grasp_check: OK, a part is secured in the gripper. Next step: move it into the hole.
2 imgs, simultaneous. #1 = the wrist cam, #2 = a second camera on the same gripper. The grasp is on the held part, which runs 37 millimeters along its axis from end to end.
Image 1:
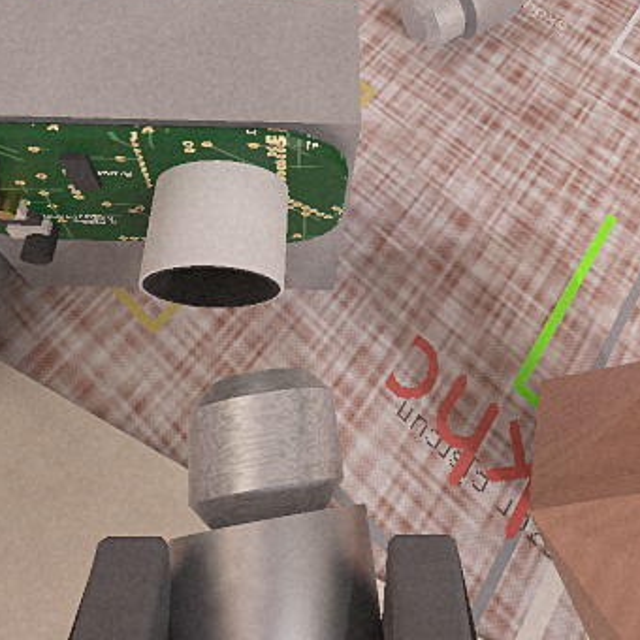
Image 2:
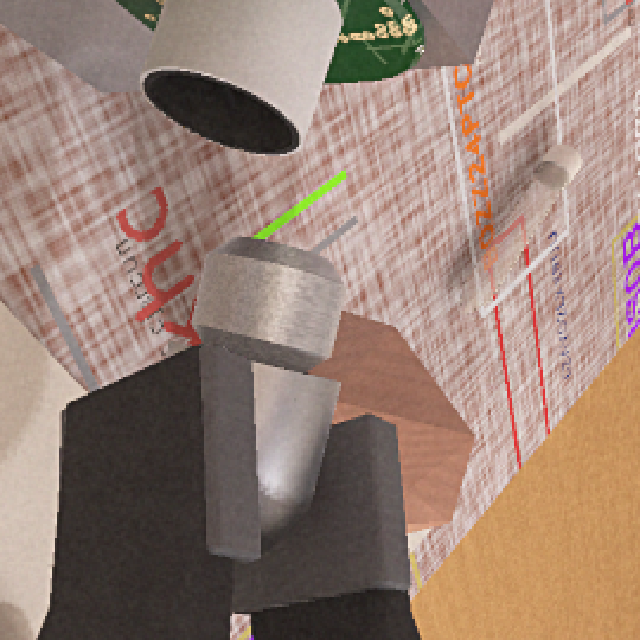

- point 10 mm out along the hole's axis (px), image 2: (196, 193)
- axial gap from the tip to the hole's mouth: 13 mm
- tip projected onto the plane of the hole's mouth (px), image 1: (267, 269)
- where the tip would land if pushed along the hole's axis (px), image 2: (315, 147)
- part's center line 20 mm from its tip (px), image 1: (273, 592)
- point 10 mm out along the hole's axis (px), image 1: (203, 365)
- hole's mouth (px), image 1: (211, 288)
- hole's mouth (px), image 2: (222, 115)

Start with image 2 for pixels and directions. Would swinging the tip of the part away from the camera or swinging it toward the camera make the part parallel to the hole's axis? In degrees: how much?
away, 7 degrees
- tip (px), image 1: (260, 379)

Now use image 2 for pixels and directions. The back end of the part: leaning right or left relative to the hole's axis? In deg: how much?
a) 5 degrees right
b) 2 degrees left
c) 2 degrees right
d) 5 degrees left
a

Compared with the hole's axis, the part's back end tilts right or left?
right
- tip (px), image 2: (282, 250)

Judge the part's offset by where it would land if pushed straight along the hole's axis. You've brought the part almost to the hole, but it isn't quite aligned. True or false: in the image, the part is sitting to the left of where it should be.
False
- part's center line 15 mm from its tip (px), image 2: (254, 369)

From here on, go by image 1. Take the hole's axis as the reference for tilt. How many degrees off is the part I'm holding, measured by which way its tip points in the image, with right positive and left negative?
-8°

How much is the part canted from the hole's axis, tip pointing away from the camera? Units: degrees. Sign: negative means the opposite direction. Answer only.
-1
